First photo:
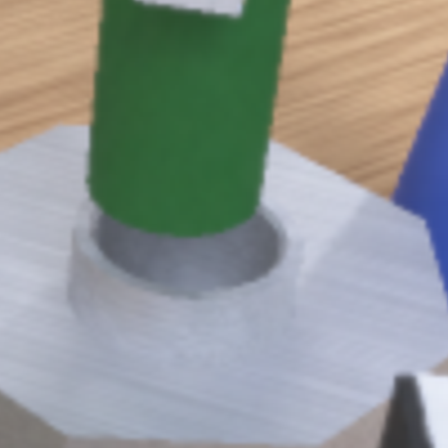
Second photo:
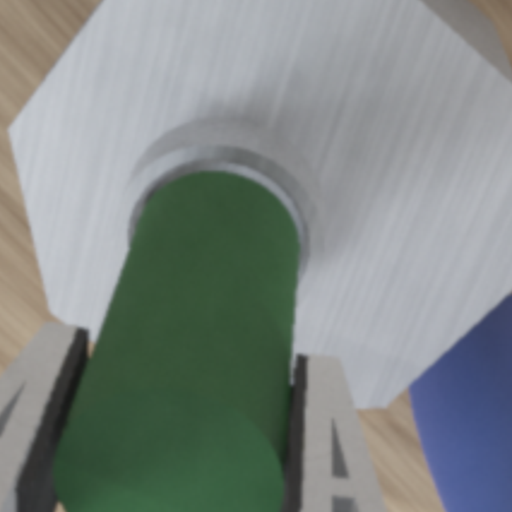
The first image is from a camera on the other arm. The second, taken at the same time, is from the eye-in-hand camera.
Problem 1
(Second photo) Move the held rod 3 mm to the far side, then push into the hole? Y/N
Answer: Yes. It's already straight, so go ahead.
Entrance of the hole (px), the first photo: [188, 232]
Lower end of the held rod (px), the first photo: [173, 187]
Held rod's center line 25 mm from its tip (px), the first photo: [192, 26]
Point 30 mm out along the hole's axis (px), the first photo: [212, 42]
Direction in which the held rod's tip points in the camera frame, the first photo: [-0.07, 0.80, 0.60]
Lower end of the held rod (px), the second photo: [217, 247]
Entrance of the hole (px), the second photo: [218, 244]
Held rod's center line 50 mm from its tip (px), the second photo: [175, 448]
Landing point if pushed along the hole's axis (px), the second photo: [221, 228]
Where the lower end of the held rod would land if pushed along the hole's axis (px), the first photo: [168, 228]
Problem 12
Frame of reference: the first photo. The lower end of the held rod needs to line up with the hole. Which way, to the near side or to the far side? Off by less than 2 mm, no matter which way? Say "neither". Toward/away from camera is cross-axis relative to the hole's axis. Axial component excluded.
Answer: neither
